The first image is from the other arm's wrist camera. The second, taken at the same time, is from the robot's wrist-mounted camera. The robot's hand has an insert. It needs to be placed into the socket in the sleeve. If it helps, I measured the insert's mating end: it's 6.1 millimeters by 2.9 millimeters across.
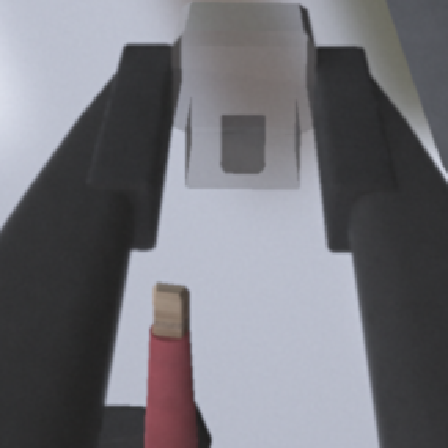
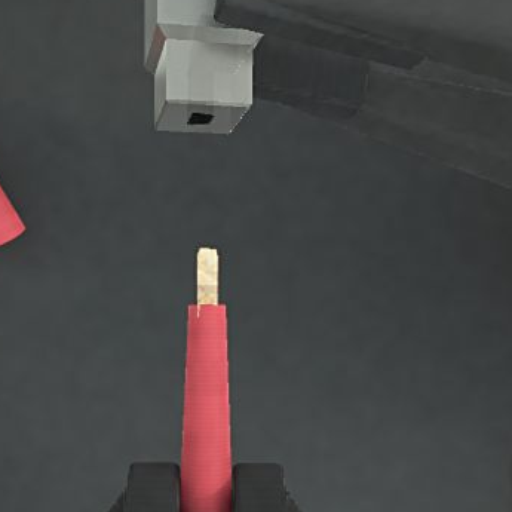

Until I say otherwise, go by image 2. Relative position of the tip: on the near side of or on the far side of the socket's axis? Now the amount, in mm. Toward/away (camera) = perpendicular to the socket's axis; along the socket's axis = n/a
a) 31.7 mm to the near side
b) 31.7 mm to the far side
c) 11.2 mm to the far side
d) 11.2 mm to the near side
d

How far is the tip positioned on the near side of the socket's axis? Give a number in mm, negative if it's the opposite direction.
11.2

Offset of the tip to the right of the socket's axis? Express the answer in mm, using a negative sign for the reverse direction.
1.2

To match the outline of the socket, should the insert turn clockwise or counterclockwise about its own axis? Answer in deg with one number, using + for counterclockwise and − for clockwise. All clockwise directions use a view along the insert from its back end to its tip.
-10

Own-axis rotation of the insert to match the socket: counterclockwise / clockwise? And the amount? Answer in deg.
clockwise, 10°
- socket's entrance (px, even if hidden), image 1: [242, 168]
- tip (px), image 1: [169, 288]
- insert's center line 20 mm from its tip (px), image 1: [170, 392]
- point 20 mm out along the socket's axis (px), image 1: [241, 282]
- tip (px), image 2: [207, 250]
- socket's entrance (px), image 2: [200, 119]
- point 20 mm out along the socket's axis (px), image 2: [199, 248]
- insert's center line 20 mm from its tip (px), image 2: [206, 388]
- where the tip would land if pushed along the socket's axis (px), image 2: [208, 97]
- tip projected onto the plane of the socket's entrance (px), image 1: [167, 164]
